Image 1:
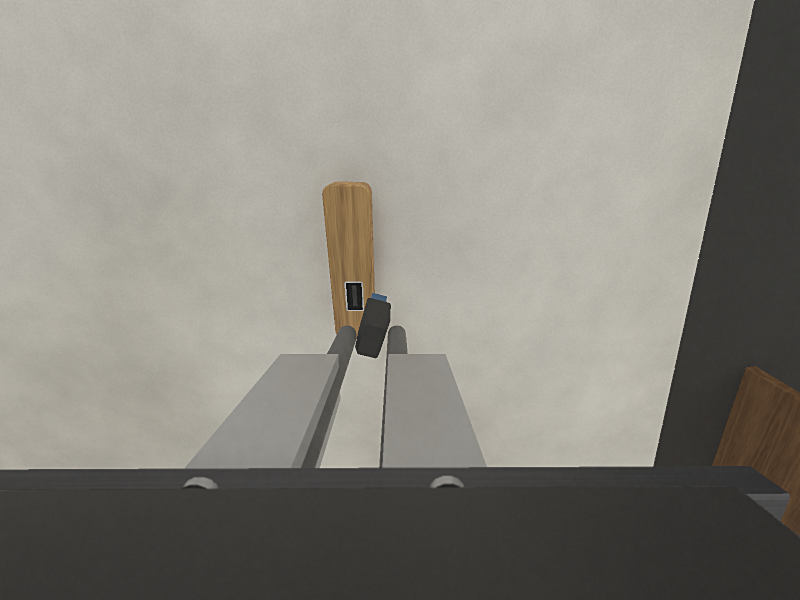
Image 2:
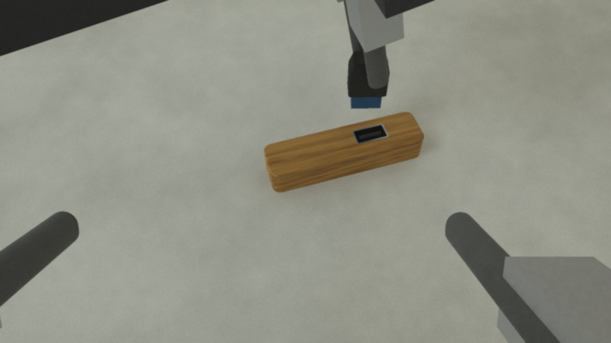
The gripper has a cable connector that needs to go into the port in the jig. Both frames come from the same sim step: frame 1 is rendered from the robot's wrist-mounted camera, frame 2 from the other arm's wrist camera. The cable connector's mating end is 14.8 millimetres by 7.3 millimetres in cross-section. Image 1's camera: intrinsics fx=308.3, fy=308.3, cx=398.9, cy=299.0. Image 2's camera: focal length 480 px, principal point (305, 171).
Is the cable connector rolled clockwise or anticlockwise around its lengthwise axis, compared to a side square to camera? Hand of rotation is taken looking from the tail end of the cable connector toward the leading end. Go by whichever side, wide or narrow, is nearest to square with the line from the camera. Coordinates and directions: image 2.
anticlockwise
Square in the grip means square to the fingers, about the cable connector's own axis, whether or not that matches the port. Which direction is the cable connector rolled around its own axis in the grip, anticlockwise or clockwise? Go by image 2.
clockwise
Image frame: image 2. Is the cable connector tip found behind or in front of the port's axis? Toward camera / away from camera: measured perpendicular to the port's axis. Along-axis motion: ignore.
behind
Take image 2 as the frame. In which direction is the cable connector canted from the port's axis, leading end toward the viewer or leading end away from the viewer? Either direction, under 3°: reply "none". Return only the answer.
none
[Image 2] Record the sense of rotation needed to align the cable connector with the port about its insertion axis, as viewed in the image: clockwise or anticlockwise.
anticlockwise
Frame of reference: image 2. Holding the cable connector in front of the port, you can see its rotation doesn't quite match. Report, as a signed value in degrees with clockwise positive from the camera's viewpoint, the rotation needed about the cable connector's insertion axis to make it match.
-16 degrees
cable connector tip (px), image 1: (375, 307)
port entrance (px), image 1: (354, 296)
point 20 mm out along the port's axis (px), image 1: (349, 315)
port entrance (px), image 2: (370, 133)
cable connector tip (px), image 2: (365, 103)
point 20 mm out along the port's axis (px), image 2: (373, 107)
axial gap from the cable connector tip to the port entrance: 10 mm
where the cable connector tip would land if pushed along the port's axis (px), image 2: (363, 117)
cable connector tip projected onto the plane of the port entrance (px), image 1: (376, 298)
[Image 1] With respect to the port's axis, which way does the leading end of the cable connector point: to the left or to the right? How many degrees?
0°
